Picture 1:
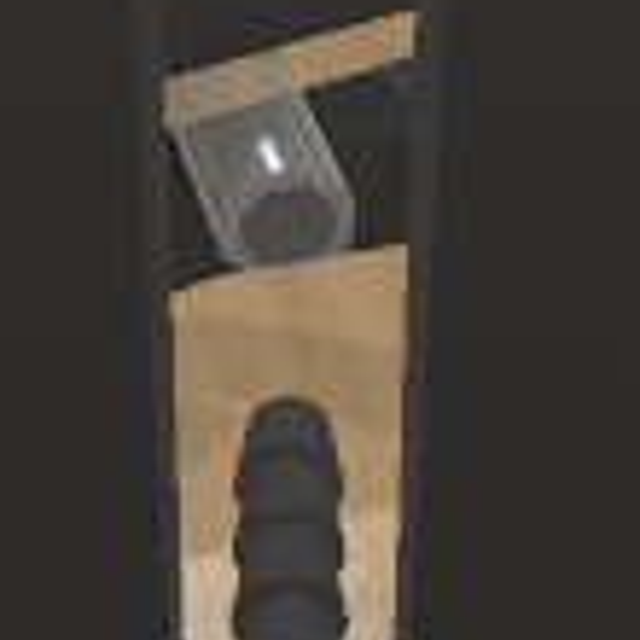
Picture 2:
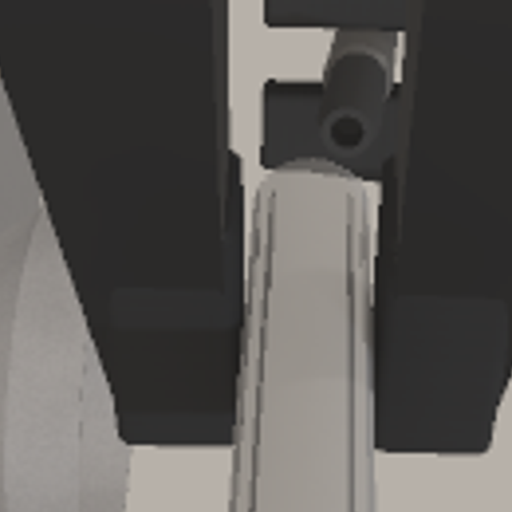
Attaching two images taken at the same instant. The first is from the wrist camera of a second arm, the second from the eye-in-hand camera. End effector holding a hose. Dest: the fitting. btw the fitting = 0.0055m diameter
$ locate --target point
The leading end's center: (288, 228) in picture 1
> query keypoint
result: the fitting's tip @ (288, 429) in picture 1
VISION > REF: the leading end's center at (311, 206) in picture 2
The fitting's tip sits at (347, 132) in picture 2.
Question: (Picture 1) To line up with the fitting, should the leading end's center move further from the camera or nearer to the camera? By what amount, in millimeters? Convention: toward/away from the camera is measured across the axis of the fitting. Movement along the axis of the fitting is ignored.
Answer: Nearer, 1 mm
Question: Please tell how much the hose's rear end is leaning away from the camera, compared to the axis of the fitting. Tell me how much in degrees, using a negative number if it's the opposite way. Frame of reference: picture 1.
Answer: -3
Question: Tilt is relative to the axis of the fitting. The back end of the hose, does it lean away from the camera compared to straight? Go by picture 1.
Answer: No
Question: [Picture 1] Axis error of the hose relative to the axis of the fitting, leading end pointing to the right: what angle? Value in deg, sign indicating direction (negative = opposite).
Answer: 14
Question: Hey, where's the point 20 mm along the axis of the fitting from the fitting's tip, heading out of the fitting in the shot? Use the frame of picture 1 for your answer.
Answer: (288, 229)
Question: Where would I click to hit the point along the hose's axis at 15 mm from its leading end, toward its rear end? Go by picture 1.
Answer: (231, 99)
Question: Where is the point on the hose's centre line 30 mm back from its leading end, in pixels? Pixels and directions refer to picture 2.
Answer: (303, 469)
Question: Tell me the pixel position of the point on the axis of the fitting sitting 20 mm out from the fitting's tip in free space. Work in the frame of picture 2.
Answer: (333, 197)
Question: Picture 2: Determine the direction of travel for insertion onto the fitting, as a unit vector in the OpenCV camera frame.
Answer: [0.07, -0.53, 0.85]
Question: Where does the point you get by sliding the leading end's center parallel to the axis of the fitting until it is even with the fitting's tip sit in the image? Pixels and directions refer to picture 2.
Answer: (329, 132)
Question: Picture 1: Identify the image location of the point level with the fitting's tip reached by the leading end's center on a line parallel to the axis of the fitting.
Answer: (288, 452)
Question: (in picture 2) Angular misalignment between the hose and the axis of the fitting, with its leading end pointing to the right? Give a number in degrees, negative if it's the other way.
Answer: -3
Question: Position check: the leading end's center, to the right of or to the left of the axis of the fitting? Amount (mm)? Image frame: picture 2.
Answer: Left, 1 mm
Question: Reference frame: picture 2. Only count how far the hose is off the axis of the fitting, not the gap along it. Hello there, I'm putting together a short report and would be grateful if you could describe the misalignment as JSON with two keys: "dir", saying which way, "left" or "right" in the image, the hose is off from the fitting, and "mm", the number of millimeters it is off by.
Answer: {"dir": "left", "mm": 1}
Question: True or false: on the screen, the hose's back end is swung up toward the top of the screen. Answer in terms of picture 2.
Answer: False
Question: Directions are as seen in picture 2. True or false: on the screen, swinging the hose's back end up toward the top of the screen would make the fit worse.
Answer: False
